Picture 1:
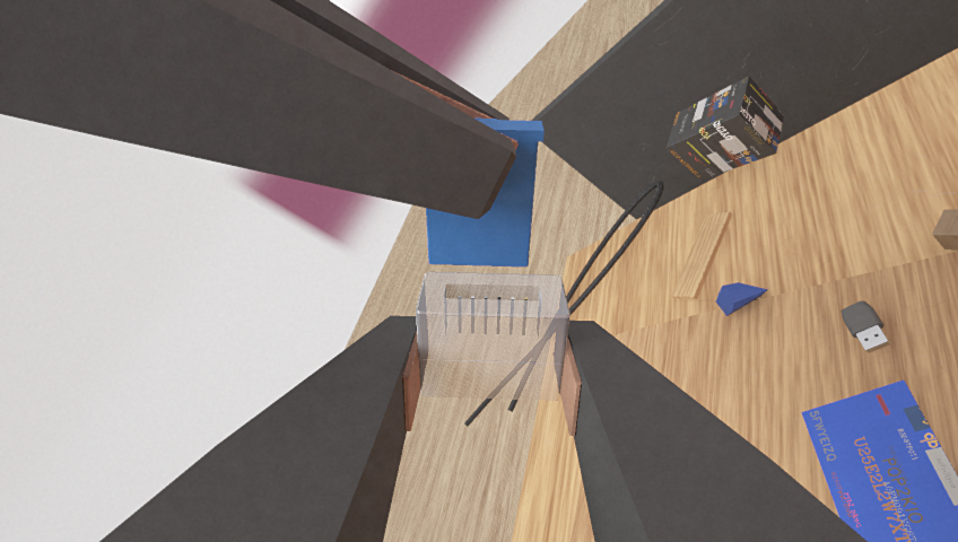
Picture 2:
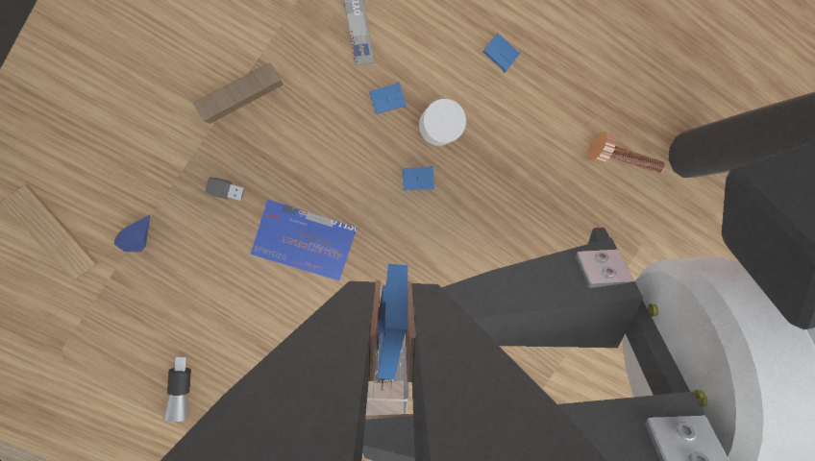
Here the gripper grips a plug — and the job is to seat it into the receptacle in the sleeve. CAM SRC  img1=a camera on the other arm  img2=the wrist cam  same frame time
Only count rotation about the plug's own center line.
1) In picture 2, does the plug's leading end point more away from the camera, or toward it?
away
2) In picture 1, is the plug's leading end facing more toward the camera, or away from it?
away
